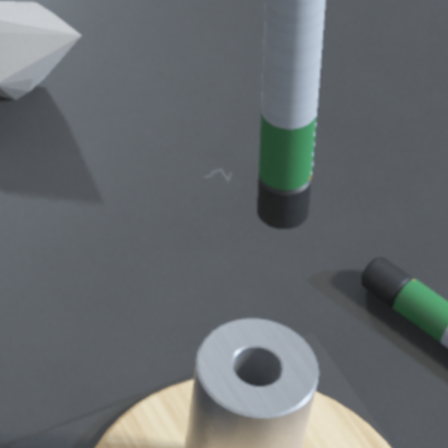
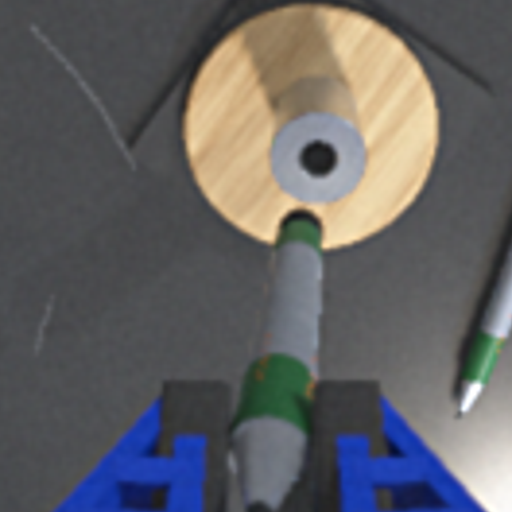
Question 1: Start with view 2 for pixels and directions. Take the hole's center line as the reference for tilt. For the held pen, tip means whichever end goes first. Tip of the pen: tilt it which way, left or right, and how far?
2° to the left

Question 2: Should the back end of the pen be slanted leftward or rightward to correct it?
It should be slanted rightward.

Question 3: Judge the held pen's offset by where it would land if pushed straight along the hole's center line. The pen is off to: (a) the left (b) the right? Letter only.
a

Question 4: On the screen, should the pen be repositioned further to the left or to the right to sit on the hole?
It should be repositioned further to the right.

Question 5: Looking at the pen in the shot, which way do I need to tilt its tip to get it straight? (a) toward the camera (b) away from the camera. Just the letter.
a
